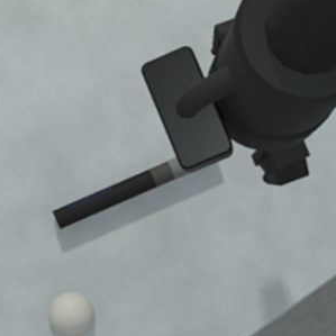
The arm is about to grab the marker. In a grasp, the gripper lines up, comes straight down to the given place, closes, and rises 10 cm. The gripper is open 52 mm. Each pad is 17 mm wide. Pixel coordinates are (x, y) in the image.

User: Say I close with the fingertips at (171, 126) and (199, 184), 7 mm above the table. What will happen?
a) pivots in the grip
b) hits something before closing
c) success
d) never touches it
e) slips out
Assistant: c
